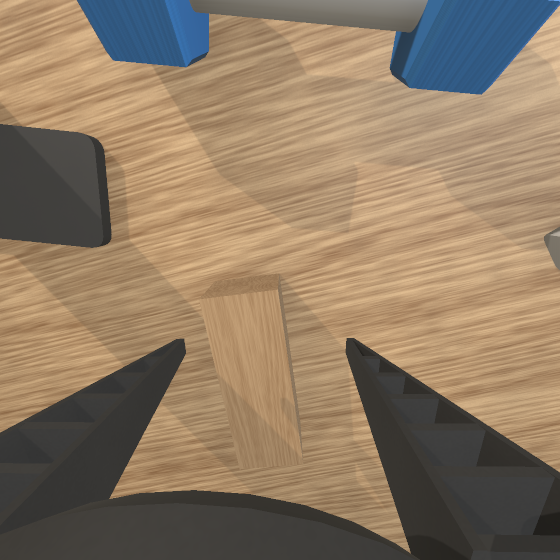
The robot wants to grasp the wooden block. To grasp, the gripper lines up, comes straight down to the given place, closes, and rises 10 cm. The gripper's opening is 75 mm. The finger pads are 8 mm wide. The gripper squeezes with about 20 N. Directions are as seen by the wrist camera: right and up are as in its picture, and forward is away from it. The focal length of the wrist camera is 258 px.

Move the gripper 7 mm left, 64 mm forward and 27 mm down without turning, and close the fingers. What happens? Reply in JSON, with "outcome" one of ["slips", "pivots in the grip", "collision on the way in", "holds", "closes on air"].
{"outcome": "holds"}

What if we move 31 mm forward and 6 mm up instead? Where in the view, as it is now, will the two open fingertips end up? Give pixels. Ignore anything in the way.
[204, 322] and [332, 321]

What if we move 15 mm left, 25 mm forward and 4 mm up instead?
[174, 327] and [307, 326]
